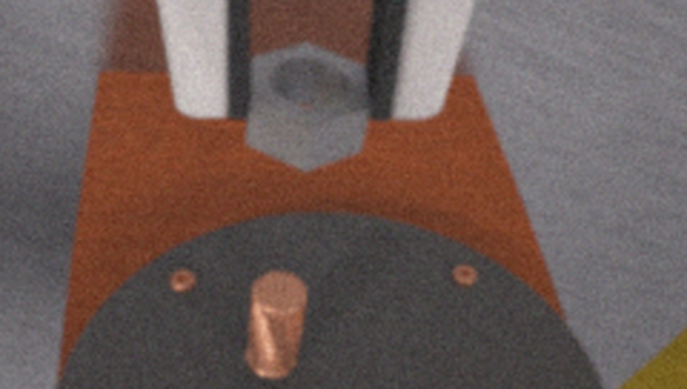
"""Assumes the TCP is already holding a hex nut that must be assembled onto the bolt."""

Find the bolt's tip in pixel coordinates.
(280, 291)

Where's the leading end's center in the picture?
(302, 128)

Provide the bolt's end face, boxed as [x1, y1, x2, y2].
[253, 271, 306, 312]

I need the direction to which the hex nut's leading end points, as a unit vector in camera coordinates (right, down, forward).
[-0.09, 0.80, 0.60]

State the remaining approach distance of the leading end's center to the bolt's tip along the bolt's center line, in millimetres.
33.4 mm

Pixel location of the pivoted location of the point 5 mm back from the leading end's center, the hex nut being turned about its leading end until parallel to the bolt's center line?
(306, 94)

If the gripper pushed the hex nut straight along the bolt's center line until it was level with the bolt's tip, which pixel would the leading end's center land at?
(281, 306)

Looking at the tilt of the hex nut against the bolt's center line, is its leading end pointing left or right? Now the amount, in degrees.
2° left

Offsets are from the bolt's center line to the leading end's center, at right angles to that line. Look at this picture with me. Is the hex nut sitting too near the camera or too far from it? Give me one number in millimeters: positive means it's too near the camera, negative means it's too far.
+2.7 mm

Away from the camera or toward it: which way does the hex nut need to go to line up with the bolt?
away
